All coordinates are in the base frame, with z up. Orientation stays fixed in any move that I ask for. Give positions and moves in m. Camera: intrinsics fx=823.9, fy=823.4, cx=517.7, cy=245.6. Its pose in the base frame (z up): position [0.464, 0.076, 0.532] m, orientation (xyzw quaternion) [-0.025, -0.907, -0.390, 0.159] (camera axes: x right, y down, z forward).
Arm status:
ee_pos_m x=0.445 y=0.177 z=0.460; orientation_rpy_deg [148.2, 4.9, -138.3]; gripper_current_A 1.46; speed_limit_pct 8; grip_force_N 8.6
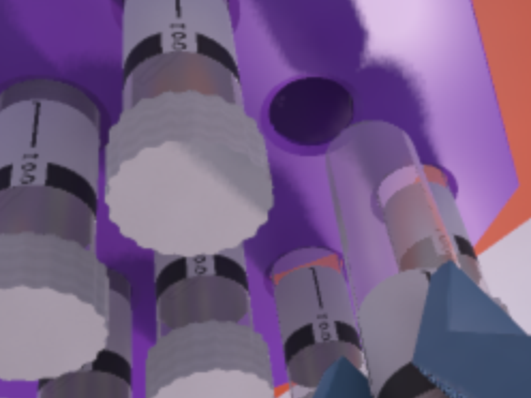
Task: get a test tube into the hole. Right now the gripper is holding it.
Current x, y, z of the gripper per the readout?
x=0.445 y=0.177 z=0.460

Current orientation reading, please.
[148.2, 4.9, -138.3]

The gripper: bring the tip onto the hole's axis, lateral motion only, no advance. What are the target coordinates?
x=0.454 y=0.182 z=0.460
